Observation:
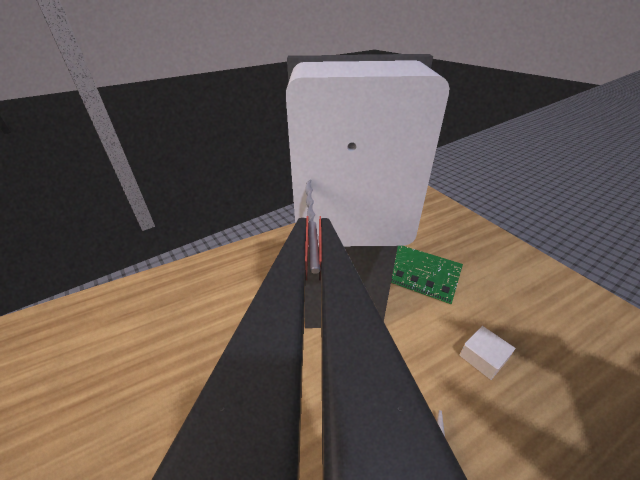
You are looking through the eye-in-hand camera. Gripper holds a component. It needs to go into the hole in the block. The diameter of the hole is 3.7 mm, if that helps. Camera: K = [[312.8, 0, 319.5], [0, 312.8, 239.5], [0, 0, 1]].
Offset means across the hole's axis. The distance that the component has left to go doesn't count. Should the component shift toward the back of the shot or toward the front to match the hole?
Toward the front

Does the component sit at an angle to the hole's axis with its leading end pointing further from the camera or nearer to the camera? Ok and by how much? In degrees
Nearer, 5°

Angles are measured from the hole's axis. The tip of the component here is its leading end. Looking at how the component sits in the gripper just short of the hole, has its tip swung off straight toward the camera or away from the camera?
Its tip has swung 5° toward the camera.

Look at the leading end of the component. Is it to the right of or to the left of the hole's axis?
Left

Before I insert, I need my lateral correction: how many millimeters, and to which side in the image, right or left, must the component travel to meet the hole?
18.9 mm, right

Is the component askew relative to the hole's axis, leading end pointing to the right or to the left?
Left

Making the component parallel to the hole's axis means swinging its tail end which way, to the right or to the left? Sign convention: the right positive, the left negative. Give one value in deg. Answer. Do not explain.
-3
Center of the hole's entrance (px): (351, 146)
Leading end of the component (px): (308, 182)
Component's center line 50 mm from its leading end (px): (315, 268)
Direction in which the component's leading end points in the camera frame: [-0.07, -0.68, 0.73]
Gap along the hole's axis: 0.2 mm
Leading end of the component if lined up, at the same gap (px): (351, 147)
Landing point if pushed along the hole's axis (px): (308, 181)
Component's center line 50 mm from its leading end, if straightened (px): (304, 259)
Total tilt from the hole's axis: 6°
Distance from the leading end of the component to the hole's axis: 23.7 mm
